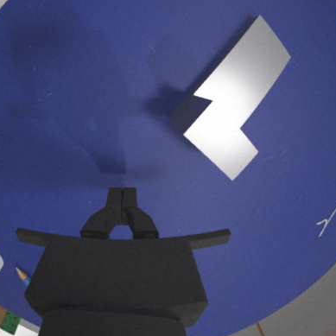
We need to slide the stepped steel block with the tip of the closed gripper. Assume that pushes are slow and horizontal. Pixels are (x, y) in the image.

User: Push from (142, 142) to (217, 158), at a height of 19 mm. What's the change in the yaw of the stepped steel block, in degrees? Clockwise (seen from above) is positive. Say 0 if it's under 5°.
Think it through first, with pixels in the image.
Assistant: In the image, it goes mostly right.
The center of mass is at (229, 103).
The push's line passes below the center of mass.
Pushing right, below the center of mass, turns it counterclockwise.
Answer: -17
